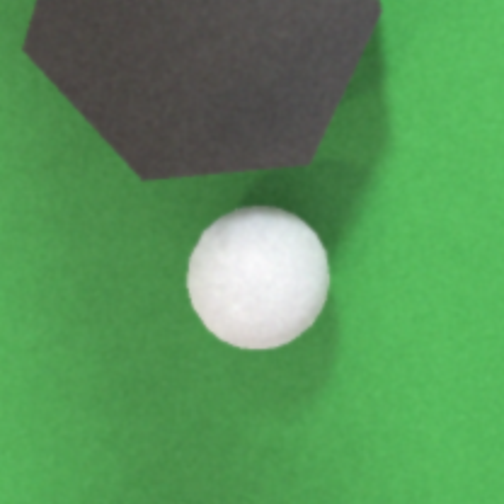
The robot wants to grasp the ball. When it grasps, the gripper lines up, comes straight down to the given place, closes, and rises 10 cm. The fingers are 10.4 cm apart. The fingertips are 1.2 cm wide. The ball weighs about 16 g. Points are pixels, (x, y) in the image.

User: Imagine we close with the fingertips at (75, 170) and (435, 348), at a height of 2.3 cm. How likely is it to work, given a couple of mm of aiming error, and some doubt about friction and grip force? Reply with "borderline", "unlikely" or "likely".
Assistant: borderline
